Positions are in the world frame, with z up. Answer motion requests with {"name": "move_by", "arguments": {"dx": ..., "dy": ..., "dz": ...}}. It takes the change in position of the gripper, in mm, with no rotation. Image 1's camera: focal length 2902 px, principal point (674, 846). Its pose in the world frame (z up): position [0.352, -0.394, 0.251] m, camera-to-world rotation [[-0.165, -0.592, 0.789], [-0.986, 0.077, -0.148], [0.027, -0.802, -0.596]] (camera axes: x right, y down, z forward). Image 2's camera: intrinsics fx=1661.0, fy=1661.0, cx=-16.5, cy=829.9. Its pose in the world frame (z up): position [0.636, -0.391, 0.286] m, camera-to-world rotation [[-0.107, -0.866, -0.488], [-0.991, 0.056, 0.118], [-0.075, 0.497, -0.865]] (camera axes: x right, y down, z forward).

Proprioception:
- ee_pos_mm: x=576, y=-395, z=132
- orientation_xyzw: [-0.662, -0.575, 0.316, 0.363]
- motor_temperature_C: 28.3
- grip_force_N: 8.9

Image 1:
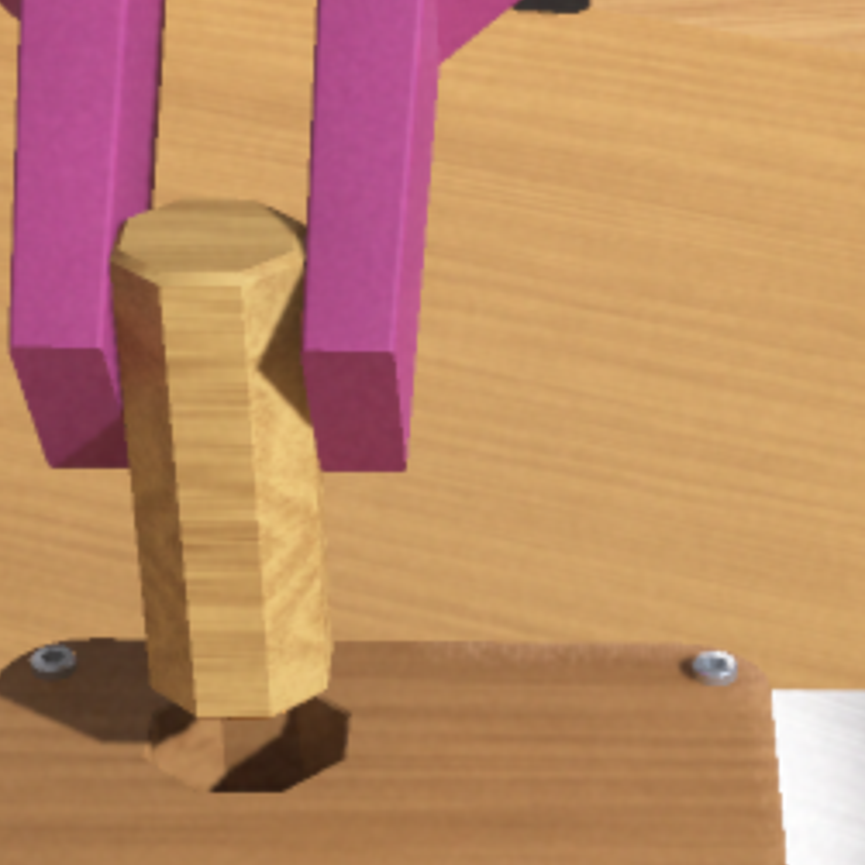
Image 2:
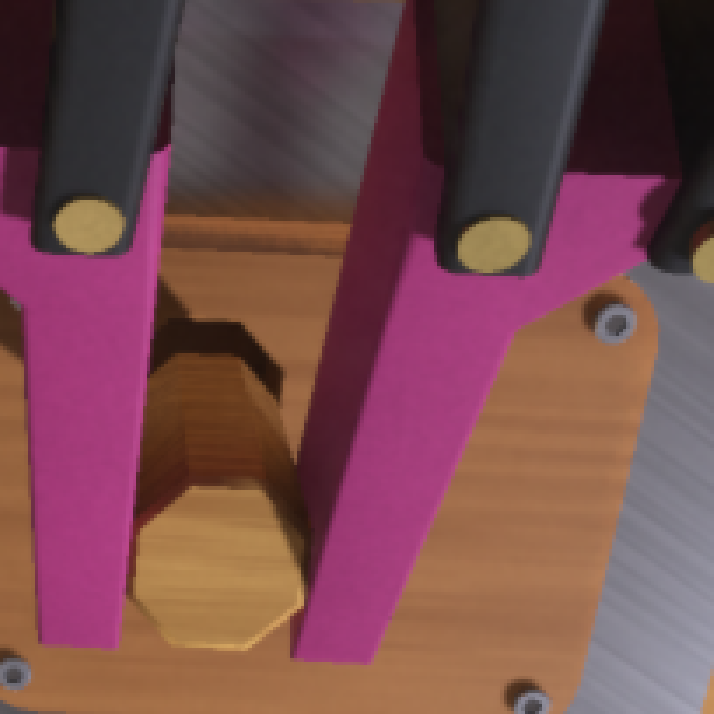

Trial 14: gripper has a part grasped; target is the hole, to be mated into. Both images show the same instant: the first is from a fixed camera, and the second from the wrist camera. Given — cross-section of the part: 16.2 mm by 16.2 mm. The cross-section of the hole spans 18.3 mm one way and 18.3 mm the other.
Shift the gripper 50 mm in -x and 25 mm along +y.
{"name": "move_by", "arguments": {"dx": -50, "dy": 25, "dz": 0}}
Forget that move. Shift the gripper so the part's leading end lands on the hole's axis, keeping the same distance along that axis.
{"name": "move_by", "arguments": {"dx": 1, "dy": 0, "dz": 0}}
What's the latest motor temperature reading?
28.3 C
